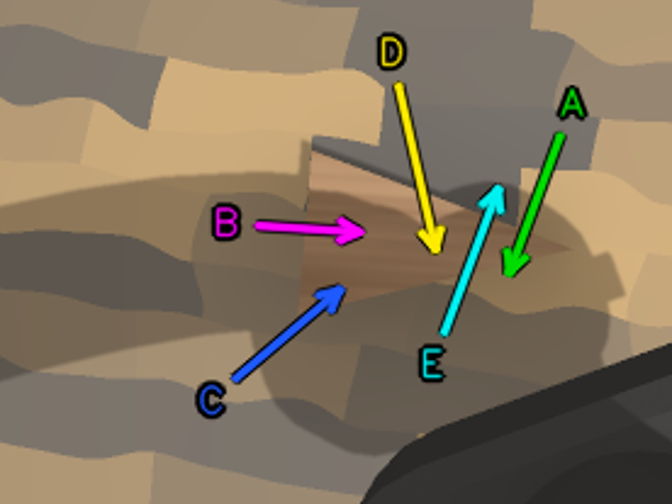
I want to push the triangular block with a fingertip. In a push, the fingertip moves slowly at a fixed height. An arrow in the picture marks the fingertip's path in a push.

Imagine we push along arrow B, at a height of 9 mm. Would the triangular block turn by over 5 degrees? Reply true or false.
false
